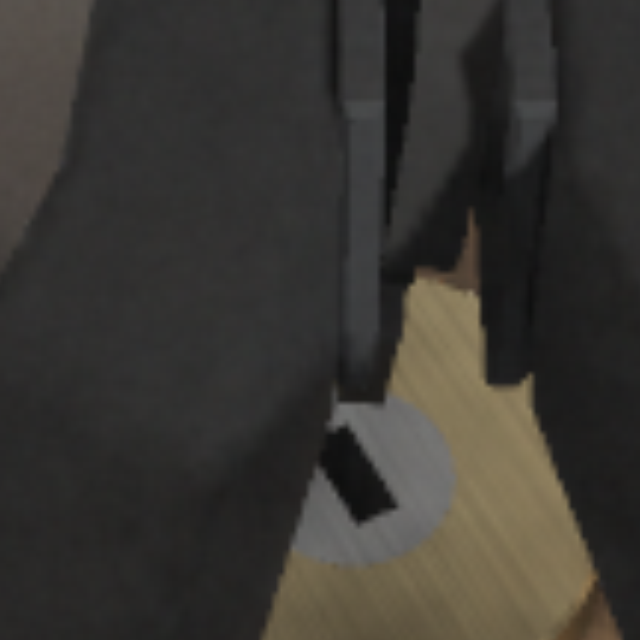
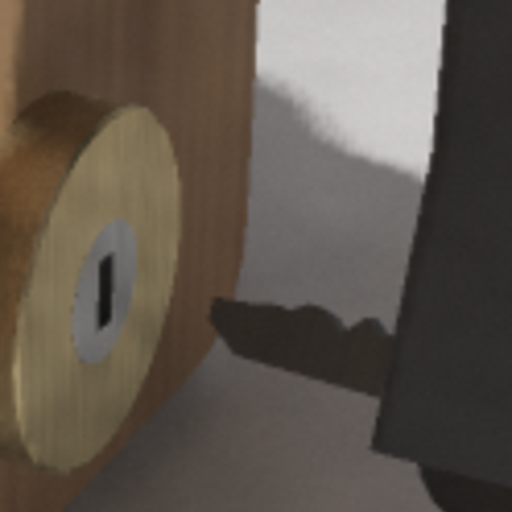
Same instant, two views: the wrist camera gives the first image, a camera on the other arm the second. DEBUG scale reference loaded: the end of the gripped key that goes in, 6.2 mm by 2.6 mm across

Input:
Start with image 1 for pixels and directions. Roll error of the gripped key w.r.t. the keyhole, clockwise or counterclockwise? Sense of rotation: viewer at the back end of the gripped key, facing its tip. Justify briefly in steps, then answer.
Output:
Across its tip, its midline runs from (337, 389) to (383, 391)
Matched to the keyhole, that would run from (340, 398) to (381, 382)
So it's rolled about 28° clockwise
So: clockwise
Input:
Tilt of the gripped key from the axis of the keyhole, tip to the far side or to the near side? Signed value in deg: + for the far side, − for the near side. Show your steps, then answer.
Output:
If it were straight, the gripped key would be seen about 34° from end-on
It's seen about 37° from end-on
Its back end leans 37 - 34 = 3° to the far side, so its tip points to the near side
So: -3
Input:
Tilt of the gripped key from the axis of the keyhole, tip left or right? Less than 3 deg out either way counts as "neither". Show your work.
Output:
Tip at (360, 390)
30 mm back along its center line: (428, 12)
If it were straight, that would be at (371, 31)
The difference has a component of 56.5 px right
At about 21.23 px/mm, that's 56.5 / 21.23 = 2.7 mm
Its back end leans asin(2.7 / 30) = 5° that way, so its tip points left
So: left
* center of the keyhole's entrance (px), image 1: (351, 474)
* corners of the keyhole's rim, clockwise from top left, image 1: (305, 442), (347, 423), (399, 506), (356, 526)
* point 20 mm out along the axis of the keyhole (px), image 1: (357, 272)
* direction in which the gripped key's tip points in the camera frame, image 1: [-0.09, 0.70, 0.71]
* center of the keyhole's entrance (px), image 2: (105, 291)
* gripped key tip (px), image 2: (217, 309)
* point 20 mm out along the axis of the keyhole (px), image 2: (334, 346)
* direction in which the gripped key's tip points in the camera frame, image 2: [-0.86, -0.24, 0.45]
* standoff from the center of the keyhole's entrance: 10.0 mm
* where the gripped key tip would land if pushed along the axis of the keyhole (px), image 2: (105, 282)
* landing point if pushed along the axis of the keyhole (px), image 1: (357, 485)
